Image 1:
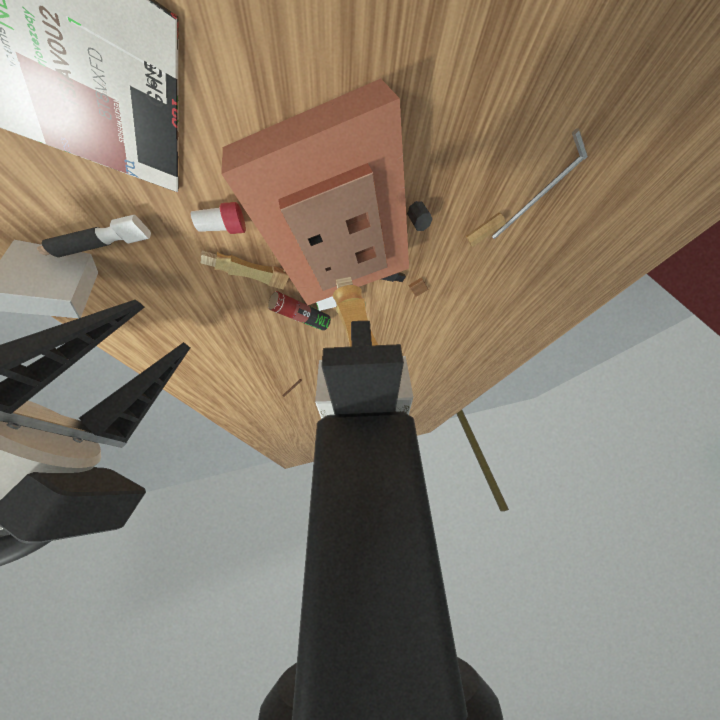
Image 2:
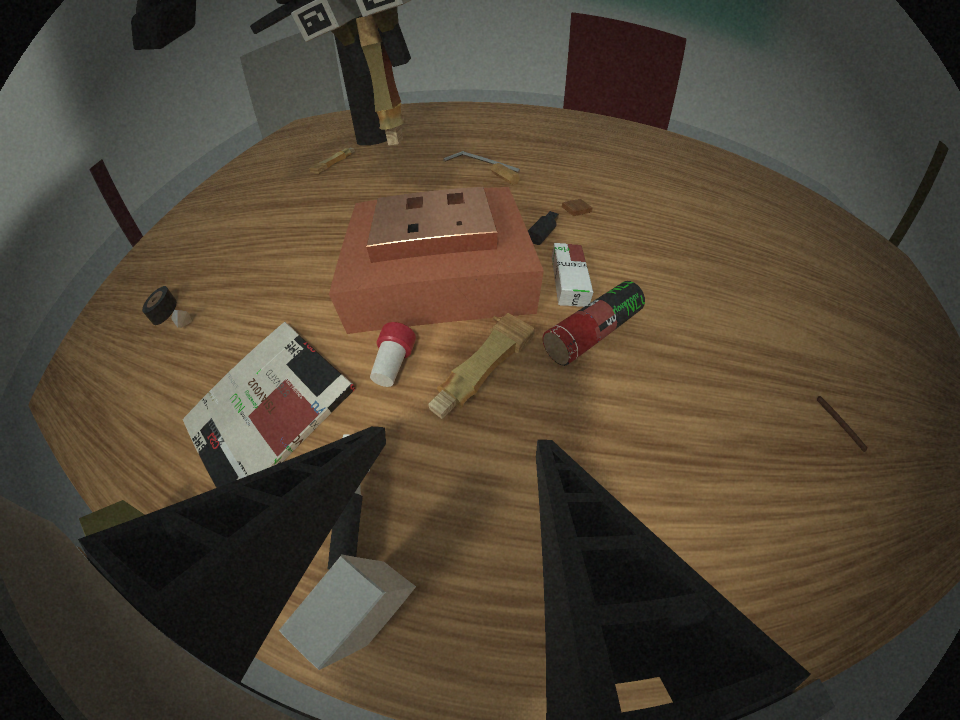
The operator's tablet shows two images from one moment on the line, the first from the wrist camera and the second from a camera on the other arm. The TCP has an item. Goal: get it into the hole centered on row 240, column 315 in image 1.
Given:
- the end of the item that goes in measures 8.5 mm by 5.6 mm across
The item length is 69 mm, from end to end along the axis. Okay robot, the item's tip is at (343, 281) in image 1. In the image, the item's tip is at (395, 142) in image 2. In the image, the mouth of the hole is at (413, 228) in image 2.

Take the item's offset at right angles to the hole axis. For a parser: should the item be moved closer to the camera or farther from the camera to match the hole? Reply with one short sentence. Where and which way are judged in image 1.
It should be moved farther from the camera.

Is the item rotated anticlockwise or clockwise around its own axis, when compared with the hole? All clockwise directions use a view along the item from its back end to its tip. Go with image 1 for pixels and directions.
clockwise

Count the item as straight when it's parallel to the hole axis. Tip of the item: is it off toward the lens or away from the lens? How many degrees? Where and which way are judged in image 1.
Away from the lens, 3°

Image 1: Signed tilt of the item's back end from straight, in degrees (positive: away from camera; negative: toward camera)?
-3°
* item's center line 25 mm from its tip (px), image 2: (386, 98)
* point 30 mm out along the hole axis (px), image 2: (405, 181)
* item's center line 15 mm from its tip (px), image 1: (349, 300)
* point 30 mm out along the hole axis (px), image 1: (322, 269)
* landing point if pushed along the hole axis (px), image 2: (408, 219)
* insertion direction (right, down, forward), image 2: [0.01, 0.58, 0.82]
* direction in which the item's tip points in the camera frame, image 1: [-0.23, -0.82, 0.52]
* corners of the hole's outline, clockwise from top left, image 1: (307, 238), (319, 233), (323, 241), (310, 246)
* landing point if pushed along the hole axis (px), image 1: (328, 230)

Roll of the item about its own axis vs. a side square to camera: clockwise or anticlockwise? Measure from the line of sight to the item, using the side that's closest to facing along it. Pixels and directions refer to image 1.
clockwise
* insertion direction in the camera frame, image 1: [-0.24, -0.85, 0.47]
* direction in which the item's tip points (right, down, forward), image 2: [0.07, 0.57, 0.82]
